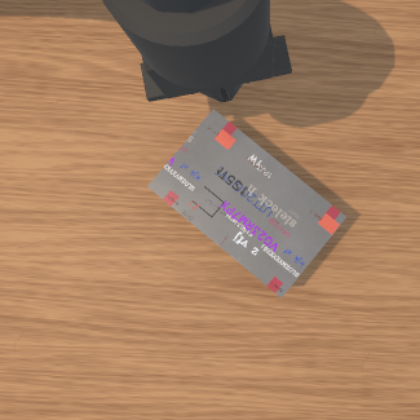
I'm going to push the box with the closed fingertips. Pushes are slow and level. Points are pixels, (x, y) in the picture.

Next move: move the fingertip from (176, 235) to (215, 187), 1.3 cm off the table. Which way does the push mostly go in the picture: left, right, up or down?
up

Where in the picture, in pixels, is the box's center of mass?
(248, 203)

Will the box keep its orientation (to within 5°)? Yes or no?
No
